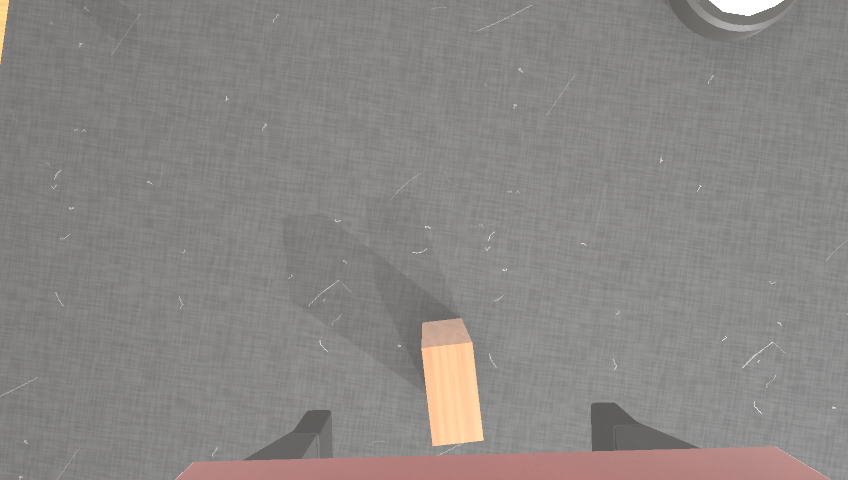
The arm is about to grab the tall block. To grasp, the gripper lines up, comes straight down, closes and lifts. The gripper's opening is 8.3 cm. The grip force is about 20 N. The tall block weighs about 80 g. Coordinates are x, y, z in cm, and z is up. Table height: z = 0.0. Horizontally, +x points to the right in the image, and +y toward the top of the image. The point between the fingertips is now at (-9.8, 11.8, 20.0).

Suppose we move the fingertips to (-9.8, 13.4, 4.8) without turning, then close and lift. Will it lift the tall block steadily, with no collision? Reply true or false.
false
